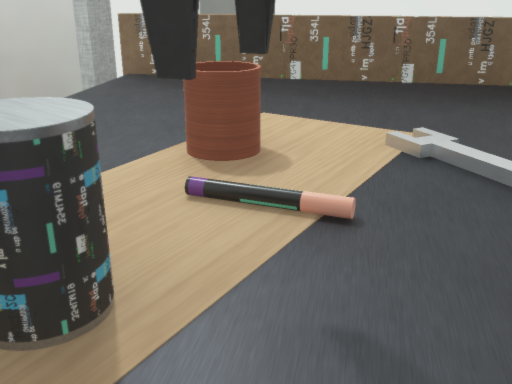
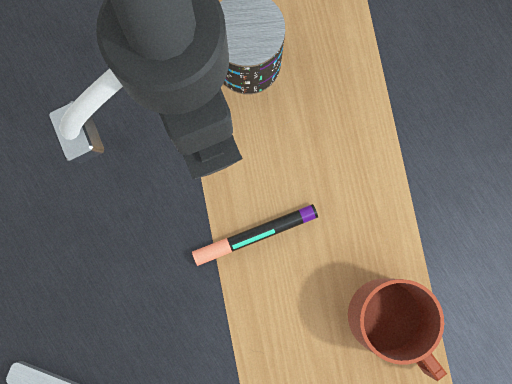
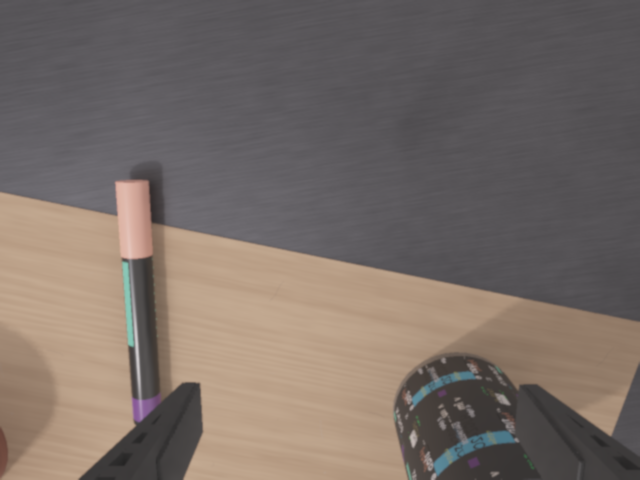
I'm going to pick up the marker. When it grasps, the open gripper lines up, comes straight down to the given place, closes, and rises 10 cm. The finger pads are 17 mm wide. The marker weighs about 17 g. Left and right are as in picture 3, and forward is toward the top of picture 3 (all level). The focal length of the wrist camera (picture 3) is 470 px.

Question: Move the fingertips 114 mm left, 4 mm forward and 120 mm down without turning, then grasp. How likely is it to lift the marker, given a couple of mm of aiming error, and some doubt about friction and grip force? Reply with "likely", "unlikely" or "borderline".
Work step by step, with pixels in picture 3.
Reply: Open fingertips: (52, 278) and (223, 278)
Their height above the table: 8 mm
Way in: clear.
The fingers overlap it by 8 mm from their tips.
Width at the pads: 15 mm
Once gripped, the pads press on it about 5° from head-on.
Weight: about 17 g
Center of mass: (140, 306), 16 mm horizontally from the middle of where it's gripped
The pads can hold that.
Answer: likely

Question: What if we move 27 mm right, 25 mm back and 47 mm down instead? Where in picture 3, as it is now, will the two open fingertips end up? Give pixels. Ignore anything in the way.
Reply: (300, 398) and (532, 400)
